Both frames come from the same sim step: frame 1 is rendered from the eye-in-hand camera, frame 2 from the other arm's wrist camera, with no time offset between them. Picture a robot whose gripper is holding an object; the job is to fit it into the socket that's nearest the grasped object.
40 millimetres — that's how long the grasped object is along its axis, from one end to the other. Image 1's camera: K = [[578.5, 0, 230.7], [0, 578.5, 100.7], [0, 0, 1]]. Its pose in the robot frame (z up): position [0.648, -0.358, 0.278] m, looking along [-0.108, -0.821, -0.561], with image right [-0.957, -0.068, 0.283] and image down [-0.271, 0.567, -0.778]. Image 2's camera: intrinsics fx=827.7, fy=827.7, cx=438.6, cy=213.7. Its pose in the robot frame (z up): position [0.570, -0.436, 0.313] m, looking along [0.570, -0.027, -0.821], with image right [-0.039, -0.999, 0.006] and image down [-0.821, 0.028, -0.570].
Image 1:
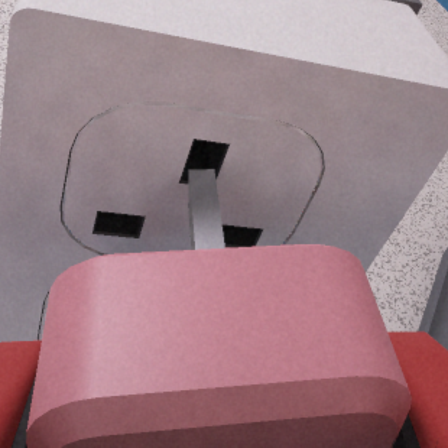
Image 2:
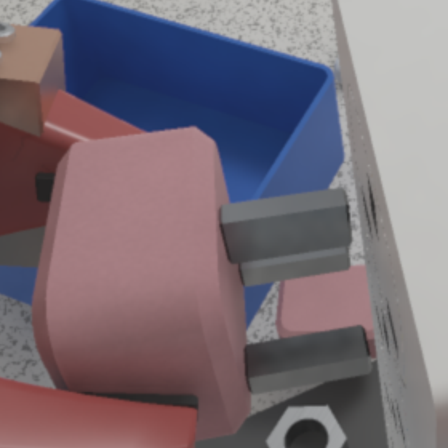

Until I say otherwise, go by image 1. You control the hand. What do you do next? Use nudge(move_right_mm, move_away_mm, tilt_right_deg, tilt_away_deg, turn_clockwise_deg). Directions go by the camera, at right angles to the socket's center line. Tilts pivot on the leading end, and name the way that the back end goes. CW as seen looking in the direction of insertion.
nudge(-0.8, -1.8, 0, 2, 13)
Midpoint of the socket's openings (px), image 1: [192, 195]
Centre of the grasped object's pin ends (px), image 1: [199, 218]
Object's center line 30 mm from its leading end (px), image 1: [216, 394]
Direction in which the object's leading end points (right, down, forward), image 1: [-0.11, -0.57, 0.81]
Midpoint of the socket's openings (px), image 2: [375, 235]
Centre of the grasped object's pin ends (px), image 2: [353, 253]
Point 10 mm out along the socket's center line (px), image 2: [310, 248]
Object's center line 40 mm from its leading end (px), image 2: [78, 296]
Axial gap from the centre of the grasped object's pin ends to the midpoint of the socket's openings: 3.8 mm
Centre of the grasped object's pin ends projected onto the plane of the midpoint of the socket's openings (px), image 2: [377, 248]
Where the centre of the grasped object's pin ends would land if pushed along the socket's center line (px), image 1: [198, 202]

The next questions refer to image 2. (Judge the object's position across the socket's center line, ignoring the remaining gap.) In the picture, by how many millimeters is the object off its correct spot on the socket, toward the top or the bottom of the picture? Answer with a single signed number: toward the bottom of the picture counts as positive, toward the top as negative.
+1.9 mm
